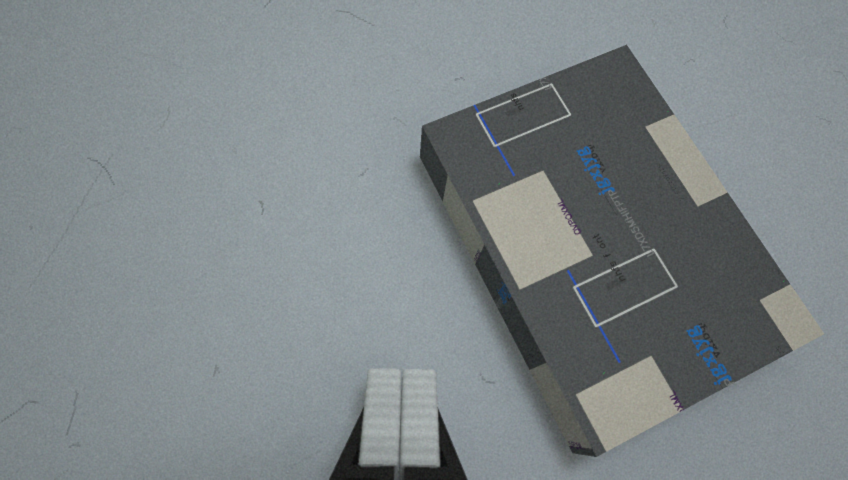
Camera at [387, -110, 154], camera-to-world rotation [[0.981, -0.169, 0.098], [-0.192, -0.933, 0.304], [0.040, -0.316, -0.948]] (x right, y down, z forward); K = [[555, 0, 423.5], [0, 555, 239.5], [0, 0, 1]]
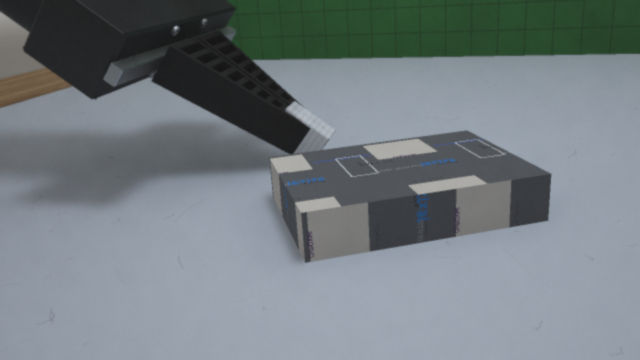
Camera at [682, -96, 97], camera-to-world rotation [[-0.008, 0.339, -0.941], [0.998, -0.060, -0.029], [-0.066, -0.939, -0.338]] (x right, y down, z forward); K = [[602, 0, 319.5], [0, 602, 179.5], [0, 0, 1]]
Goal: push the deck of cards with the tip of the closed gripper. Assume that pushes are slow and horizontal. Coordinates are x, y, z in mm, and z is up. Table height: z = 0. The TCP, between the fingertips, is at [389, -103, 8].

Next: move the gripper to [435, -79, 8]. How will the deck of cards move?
It slides along with almost no turn.

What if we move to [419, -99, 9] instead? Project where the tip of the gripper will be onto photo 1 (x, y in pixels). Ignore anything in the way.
[512, 360]
